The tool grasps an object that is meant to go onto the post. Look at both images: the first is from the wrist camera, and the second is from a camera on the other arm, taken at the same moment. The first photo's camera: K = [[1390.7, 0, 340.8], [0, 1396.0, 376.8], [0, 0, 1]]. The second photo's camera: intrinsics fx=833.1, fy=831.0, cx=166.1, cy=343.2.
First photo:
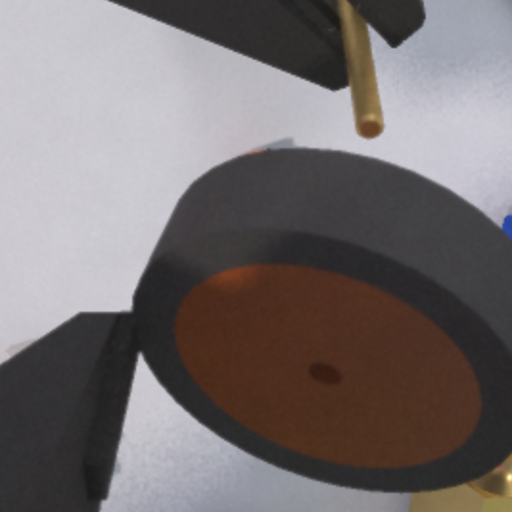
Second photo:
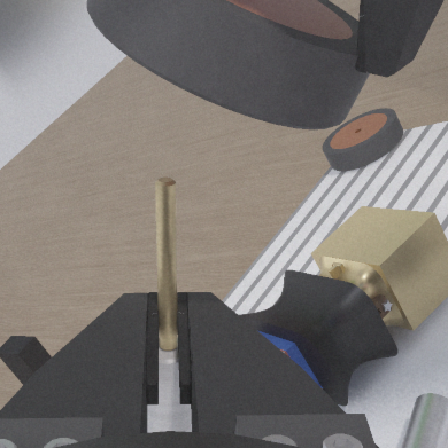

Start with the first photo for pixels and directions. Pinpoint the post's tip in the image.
(370, 129)

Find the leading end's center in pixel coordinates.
(355, 291)

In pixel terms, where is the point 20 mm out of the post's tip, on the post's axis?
(384, 221)

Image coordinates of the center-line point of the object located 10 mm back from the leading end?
(332, 353)

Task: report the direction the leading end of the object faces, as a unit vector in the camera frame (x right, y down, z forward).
[0.28, -0.78, 0.57]

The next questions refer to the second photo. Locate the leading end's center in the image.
(218, 60)

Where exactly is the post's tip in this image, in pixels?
(165, 179)

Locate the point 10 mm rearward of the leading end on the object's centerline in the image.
(242, 4)

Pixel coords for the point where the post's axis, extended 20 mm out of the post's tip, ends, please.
(163, 65)

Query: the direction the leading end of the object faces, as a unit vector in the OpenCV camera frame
[-0.37, 0.75, 0.55]

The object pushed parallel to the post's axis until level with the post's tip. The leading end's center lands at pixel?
(216, 167)

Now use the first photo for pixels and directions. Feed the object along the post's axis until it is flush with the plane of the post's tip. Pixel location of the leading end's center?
(344, 199)

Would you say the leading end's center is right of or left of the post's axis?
Left

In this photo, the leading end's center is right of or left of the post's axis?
Left

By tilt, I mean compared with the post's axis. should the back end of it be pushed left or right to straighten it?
right

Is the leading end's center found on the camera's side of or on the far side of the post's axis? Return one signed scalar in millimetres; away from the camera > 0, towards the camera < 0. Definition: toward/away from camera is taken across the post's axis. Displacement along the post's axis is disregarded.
10

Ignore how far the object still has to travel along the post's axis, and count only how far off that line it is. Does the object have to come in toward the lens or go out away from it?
in

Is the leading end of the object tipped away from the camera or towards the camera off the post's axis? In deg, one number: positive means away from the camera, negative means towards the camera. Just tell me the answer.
-9

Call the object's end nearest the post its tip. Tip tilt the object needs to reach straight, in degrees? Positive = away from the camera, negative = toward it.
+9°
